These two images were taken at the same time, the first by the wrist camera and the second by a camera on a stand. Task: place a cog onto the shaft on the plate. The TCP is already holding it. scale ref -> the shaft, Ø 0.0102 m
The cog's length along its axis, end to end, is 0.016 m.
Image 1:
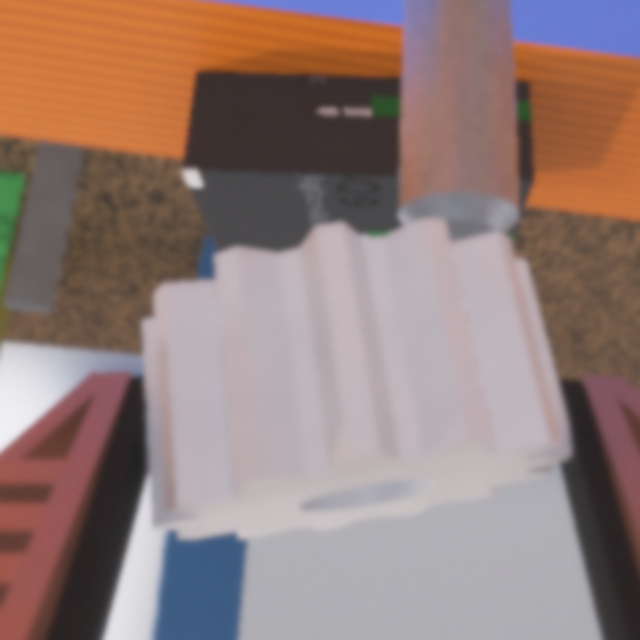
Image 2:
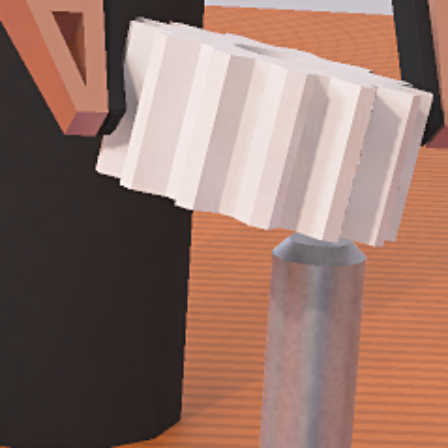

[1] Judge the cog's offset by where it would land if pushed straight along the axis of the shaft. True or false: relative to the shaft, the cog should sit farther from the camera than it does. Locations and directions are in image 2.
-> True
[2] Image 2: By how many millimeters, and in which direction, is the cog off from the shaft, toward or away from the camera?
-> 6.7 mm toward the camera
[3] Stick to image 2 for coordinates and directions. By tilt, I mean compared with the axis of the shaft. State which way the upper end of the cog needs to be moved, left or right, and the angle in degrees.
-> Left, 10.2 degrees
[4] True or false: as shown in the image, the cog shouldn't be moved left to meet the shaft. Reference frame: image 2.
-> True
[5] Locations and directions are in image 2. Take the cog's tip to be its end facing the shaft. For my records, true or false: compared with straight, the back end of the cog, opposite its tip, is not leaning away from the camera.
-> False
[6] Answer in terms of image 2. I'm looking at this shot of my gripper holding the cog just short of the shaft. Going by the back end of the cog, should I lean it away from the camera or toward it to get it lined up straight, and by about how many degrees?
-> Toward the camera, 5.7°
